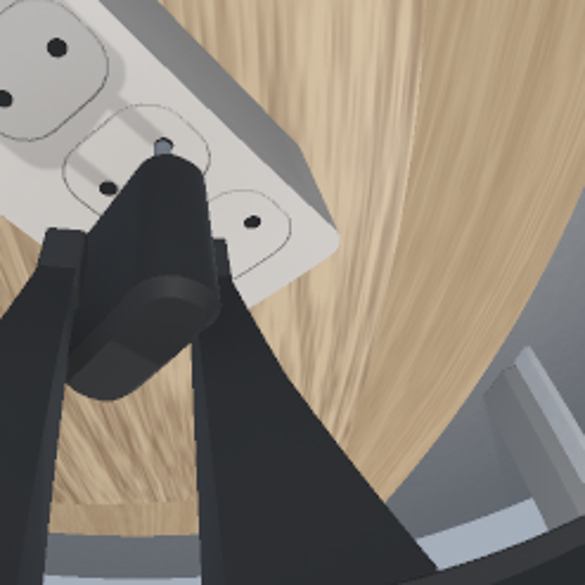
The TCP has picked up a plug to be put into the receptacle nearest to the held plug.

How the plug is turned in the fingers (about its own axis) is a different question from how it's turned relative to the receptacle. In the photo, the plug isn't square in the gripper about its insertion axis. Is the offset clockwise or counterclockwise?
Clockwise

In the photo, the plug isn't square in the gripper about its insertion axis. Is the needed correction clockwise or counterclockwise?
Counterclockwise

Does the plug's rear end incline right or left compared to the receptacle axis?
left

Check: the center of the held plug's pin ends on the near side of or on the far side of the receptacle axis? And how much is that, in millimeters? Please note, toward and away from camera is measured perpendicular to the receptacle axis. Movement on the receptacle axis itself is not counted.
1.2 mm to the far side

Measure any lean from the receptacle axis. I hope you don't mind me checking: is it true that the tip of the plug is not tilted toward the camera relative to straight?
Yes

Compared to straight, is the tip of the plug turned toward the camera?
No

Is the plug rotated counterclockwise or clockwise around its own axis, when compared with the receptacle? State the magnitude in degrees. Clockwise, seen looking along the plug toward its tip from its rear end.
14° counterclockwise

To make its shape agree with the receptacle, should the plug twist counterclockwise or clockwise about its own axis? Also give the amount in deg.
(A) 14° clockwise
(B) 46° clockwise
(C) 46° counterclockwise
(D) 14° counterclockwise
A

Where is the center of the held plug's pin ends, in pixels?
(141, 175)

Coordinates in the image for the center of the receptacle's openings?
(135, 167)

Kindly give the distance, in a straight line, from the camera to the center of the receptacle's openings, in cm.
13.7 cm

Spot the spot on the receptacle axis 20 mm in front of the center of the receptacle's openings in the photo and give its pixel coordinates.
(134, 220)

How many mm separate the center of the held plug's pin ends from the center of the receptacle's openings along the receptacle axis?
1.5 mm

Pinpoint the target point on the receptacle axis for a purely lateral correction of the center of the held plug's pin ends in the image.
(135, 171)

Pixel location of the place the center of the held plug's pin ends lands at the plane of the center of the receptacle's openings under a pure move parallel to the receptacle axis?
(141, 171)
